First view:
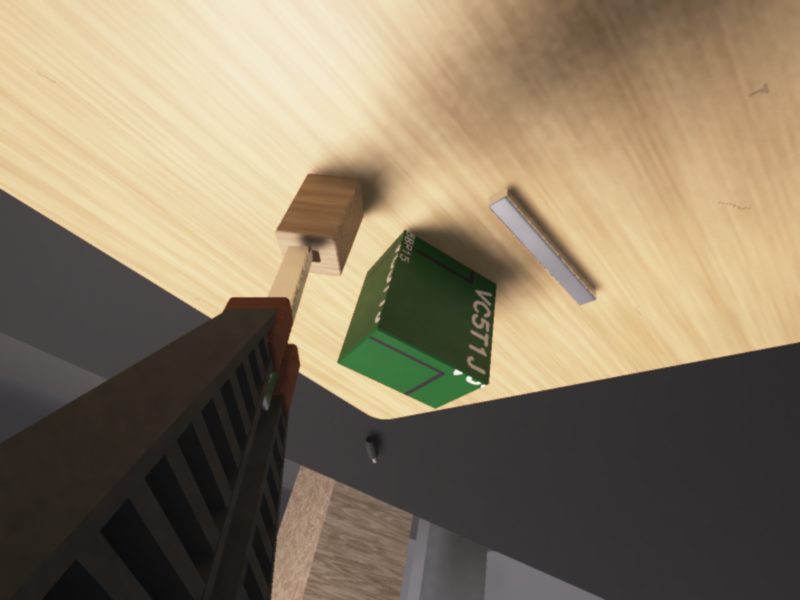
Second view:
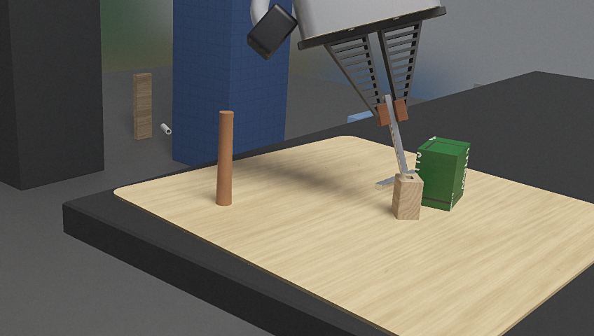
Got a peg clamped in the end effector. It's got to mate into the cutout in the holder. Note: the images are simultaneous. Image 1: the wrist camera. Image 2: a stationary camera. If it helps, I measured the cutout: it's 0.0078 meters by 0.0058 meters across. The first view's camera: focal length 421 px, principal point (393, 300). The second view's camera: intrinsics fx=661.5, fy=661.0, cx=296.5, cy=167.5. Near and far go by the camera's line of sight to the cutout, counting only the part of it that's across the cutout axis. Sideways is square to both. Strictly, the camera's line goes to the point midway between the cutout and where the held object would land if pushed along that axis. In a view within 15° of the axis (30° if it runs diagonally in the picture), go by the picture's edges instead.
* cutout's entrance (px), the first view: (308, 255)
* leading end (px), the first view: (300, 253)
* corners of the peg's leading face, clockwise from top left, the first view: (287, 245), (311, 245), (313, 260), (289, 260)
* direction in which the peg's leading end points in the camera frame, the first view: [-0.01, -0.57, 0.82]
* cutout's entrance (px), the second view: (409, 177)
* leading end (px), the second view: (404, 172)
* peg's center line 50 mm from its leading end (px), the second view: (389, 109)
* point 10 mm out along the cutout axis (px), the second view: (410, 165)
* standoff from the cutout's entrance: 3.8 mm
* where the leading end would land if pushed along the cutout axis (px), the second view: (403, 177)
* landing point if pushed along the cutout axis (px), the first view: (304, 244)
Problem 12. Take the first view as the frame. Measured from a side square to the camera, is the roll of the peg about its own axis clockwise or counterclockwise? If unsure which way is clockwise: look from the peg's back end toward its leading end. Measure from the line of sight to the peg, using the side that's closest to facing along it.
counterclockwise
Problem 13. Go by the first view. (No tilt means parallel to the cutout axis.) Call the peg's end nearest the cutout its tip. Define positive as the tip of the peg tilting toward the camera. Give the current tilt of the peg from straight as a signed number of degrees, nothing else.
-20
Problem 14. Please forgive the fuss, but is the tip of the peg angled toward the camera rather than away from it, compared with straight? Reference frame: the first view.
No
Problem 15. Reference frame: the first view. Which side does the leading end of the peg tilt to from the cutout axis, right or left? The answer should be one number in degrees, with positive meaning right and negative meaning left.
-3
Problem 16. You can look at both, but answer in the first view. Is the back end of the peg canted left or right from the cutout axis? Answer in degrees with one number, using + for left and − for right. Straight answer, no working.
-3
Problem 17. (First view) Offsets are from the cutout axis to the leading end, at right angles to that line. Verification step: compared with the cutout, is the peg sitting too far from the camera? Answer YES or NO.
NO
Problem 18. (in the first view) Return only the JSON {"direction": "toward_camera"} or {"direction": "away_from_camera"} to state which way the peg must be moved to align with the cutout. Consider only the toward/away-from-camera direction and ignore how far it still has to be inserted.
{"direction": "away_from_camera"}
